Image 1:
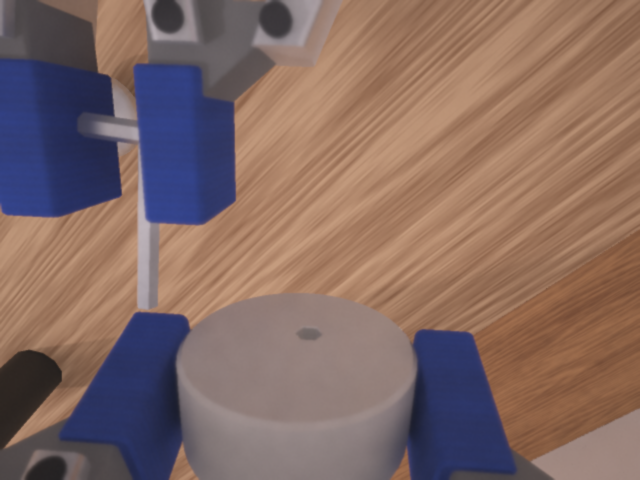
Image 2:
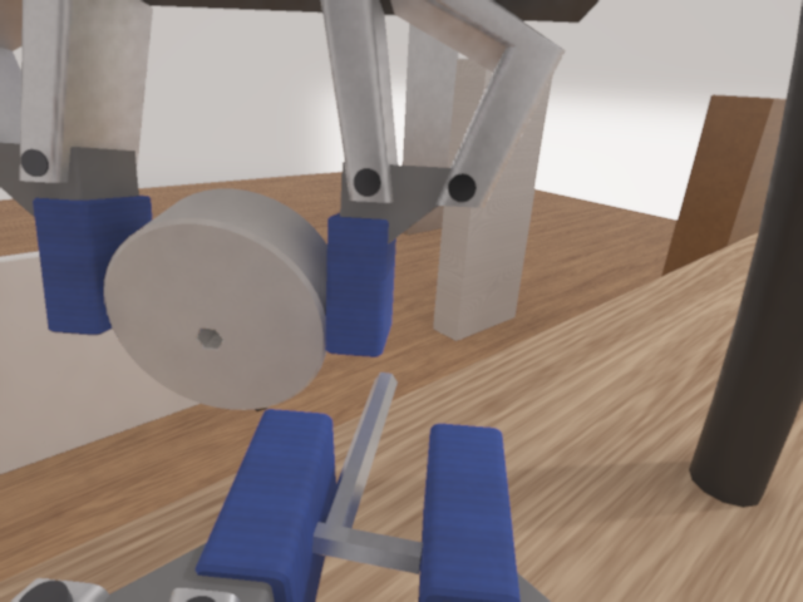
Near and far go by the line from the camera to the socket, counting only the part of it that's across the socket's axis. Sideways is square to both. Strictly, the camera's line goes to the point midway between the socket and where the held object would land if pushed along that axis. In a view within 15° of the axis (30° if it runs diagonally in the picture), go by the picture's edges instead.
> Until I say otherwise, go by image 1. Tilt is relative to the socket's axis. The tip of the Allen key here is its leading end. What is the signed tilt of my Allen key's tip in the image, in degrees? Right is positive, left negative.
-6°
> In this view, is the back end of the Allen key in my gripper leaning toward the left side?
No
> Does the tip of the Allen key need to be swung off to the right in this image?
Yes.
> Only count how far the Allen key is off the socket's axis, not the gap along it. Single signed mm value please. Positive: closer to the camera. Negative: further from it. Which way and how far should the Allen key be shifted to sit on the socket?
15
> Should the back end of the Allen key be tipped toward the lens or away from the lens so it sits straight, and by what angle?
Away from the lens, 2°
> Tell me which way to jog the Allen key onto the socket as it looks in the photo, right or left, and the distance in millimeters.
Right, 30 millimeters
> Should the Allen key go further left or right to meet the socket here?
right
